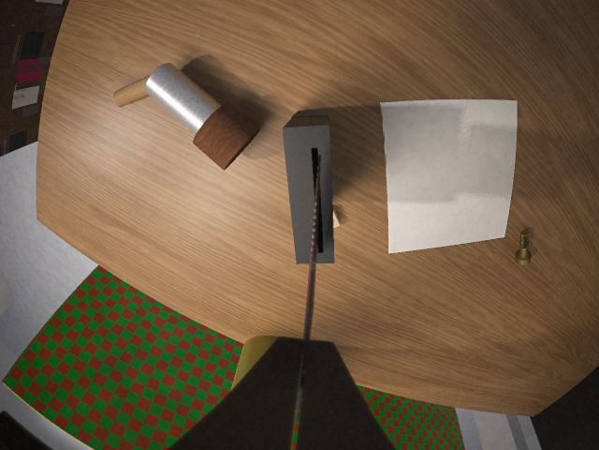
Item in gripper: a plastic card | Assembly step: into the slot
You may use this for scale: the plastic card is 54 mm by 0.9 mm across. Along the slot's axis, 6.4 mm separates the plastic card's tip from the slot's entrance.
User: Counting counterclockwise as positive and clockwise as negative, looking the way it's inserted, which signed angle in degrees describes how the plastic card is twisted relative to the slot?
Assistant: -7.9°
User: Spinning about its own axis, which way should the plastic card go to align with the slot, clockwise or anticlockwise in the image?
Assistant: It should go anticlockwise.
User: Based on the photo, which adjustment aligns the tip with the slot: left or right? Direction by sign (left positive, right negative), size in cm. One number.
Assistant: -0.12
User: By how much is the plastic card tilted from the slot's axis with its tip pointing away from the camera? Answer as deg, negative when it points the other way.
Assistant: -2.8
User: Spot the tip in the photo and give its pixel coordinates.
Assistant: (315,210)
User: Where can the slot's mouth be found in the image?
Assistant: (318,204)
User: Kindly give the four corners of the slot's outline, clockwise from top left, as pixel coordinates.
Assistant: (310,147), (317,147), (323,252), (317,253)
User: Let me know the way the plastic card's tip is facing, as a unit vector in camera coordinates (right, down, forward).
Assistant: [0.07, -0.51, 0.86]
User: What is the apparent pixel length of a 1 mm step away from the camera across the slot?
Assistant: 1.9
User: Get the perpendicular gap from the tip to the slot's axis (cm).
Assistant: 0.12 cm
